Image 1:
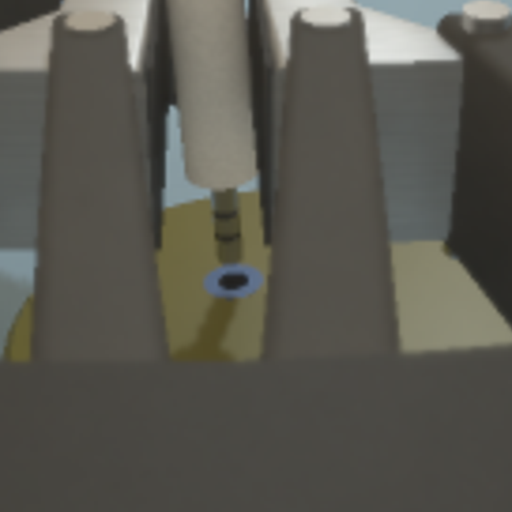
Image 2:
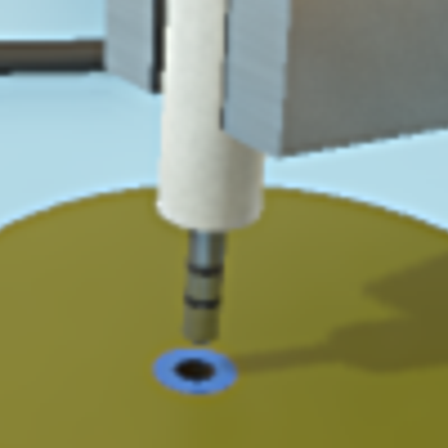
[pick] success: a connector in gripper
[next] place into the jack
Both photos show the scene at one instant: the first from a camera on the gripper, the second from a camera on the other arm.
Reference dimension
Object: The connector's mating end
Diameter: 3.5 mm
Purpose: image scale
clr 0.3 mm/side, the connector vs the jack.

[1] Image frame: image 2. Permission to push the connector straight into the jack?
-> Yes. It's lined up and straight, so push it straight in.
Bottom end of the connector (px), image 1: [230, 261]
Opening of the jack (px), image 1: [233, 281]
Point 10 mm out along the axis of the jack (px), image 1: [227, 219]
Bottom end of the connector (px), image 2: [200, 338]
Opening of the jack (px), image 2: [195, 370]
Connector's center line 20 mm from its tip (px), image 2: [213, 146]
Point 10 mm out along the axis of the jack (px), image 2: [201, 280]
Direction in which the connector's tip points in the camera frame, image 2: [-0.01, 0.86, 0.51]
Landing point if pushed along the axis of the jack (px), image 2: [198, 370]
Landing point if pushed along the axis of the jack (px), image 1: [233, 282]
